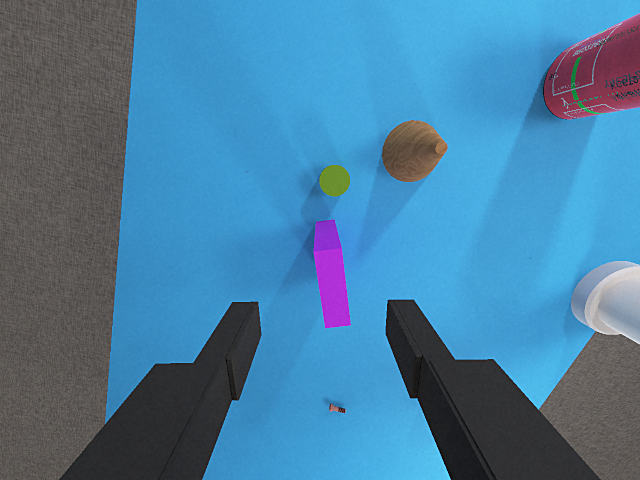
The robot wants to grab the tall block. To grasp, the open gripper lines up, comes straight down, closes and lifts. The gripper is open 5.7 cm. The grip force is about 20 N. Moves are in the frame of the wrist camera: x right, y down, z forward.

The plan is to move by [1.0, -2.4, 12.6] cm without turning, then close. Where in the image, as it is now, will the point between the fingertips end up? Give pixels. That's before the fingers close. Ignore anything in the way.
[332, 251]

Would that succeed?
Yes
